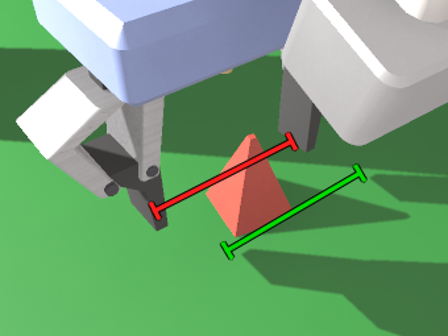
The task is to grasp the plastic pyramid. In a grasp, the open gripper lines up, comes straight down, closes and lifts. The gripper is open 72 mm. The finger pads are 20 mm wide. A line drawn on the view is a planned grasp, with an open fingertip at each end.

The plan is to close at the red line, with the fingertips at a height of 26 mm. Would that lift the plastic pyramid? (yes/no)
yes
